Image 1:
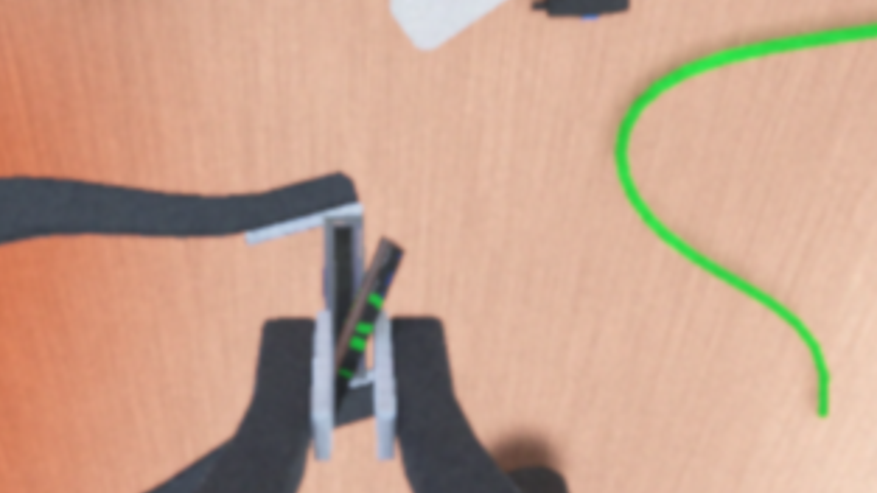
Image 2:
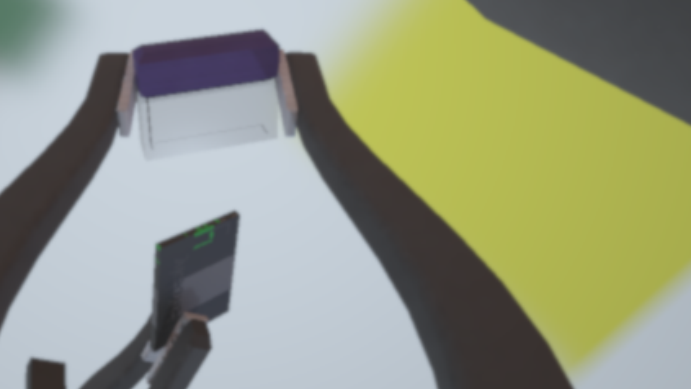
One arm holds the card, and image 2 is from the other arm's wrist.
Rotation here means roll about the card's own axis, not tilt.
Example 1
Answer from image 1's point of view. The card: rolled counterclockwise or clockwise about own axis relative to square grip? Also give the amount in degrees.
22.8° clockwise
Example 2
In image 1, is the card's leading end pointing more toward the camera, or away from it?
Away
